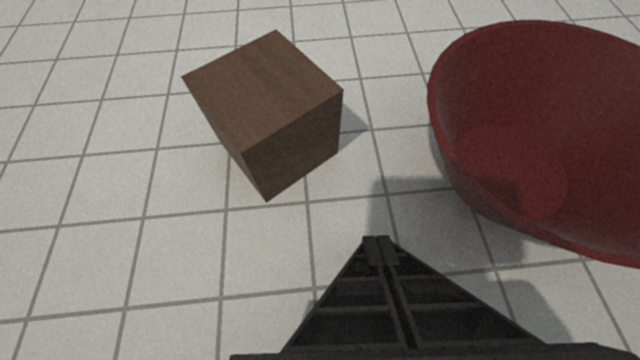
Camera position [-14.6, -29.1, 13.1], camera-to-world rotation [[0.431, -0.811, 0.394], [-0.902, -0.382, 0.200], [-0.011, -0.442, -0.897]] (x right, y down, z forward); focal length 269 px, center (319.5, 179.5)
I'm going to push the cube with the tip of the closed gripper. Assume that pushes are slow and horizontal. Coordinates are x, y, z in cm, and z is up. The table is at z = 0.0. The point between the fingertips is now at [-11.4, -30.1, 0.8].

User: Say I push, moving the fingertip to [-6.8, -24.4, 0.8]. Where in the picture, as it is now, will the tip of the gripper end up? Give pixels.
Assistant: [305, 131]

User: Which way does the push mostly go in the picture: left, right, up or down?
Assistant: up

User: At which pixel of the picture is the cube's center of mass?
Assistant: [270, 120]

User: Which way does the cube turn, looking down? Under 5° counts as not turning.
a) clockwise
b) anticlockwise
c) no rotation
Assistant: b

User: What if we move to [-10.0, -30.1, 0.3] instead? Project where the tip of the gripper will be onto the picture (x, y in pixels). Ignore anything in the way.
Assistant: [382, 228]
